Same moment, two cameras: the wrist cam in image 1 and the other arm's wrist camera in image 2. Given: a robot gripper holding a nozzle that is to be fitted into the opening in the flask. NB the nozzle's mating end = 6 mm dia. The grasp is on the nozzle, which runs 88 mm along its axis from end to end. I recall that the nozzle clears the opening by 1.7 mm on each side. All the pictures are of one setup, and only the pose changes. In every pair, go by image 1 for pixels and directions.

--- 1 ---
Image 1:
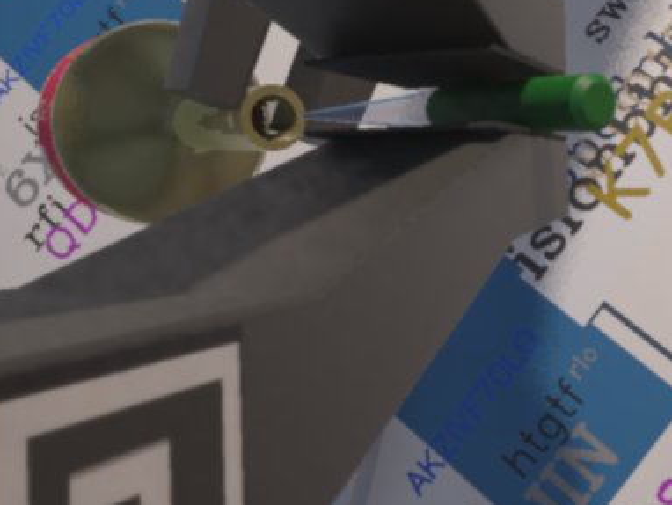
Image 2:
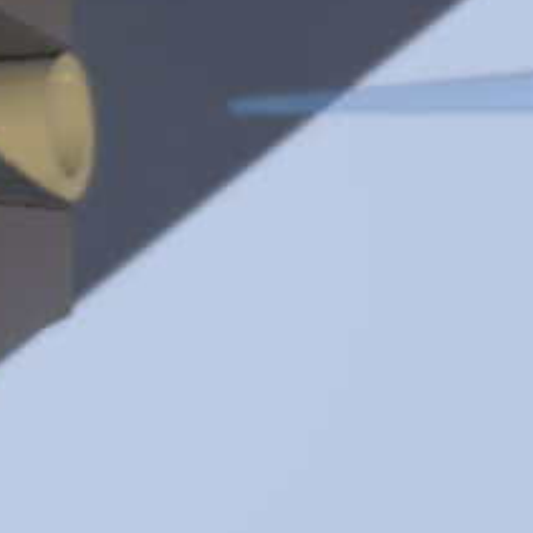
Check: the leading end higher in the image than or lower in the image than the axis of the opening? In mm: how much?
0.1 mm lower
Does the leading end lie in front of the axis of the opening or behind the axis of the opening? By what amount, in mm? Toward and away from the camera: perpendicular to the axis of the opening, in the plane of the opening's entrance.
1.2 mm behind

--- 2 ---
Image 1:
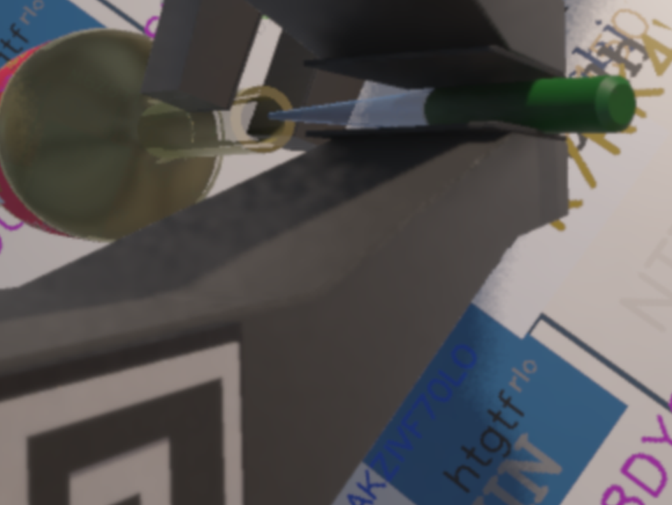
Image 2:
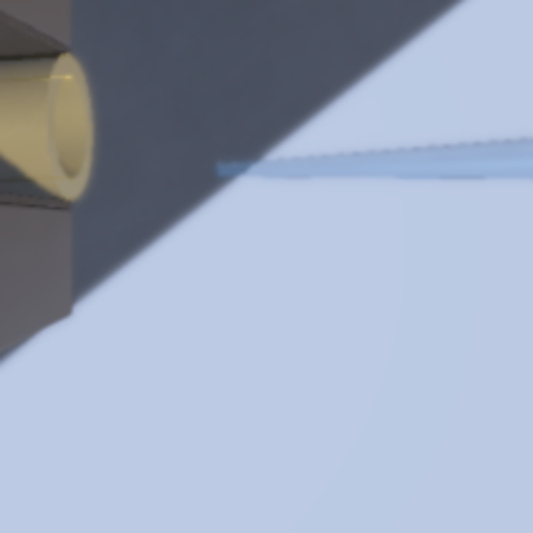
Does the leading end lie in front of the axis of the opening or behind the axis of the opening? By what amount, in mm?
4.5 mm in front

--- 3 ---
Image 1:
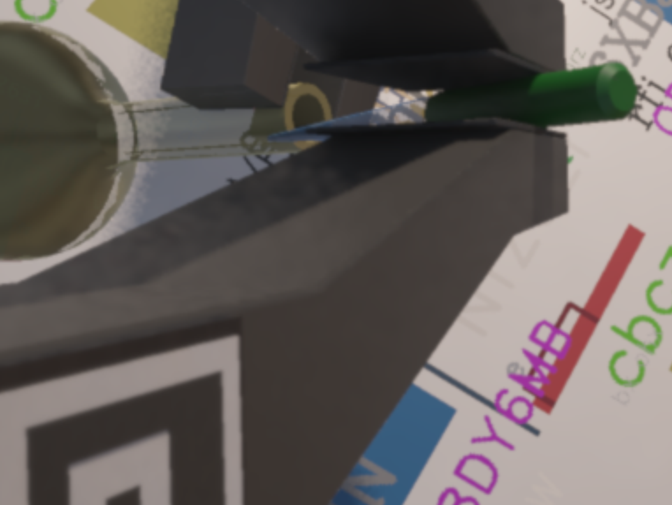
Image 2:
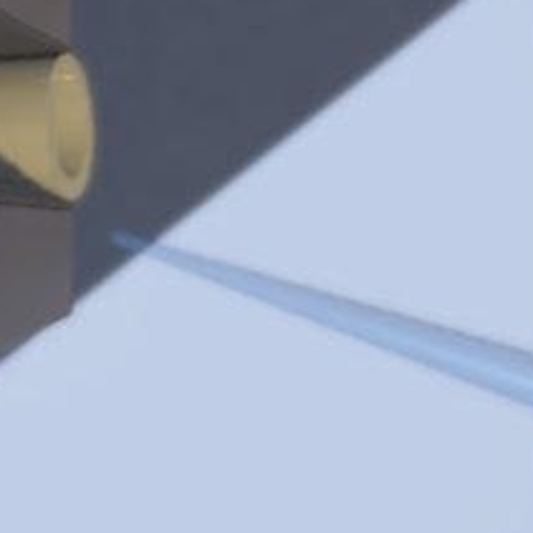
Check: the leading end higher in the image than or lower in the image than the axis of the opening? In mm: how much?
3.4 mm lower
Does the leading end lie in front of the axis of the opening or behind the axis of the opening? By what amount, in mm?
12.4 mm in front

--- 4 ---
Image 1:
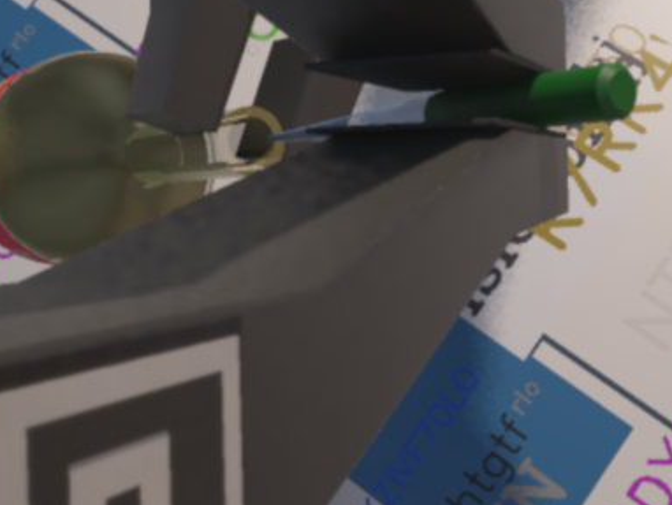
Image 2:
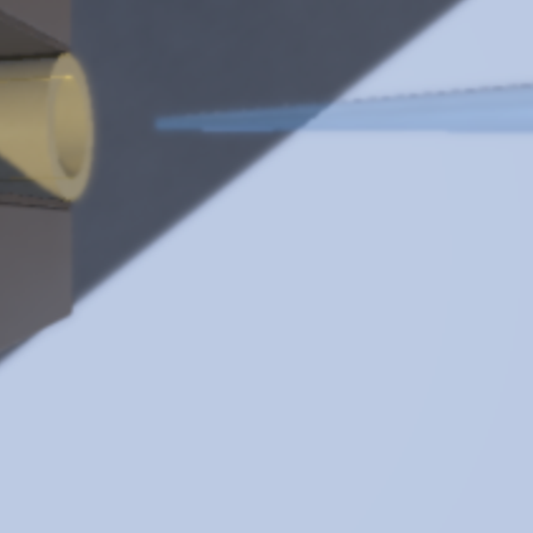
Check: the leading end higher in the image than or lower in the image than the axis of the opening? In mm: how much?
0.0 mm
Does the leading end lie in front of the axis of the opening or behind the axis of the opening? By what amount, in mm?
0.0 mm

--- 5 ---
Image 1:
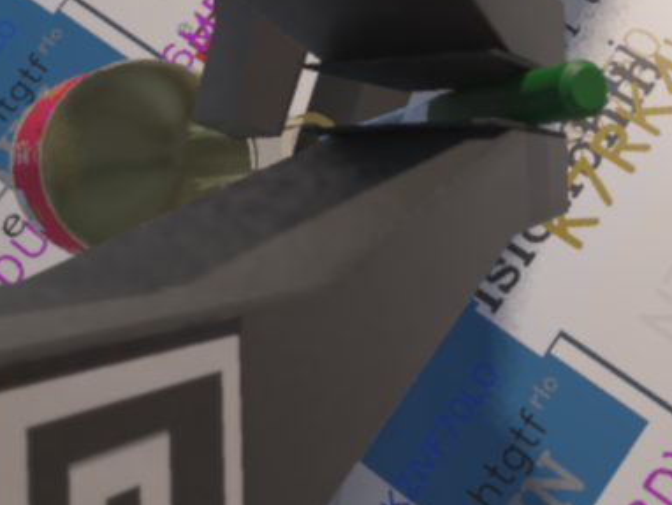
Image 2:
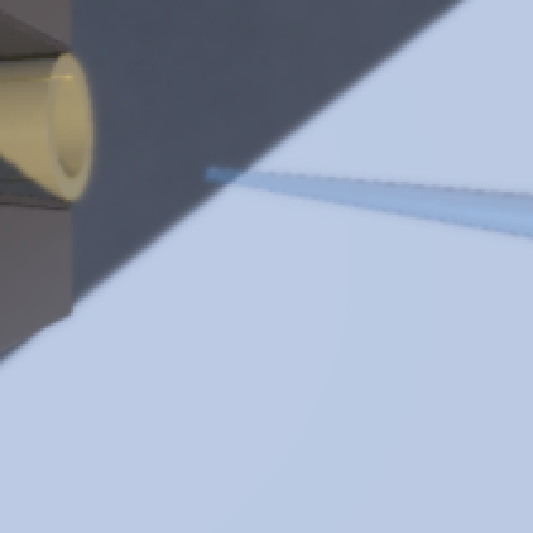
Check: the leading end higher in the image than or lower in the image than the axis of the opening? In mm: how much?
0.6 mm higher
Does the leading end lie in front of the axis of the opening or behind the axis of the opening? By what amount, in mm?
4.6 mm in front
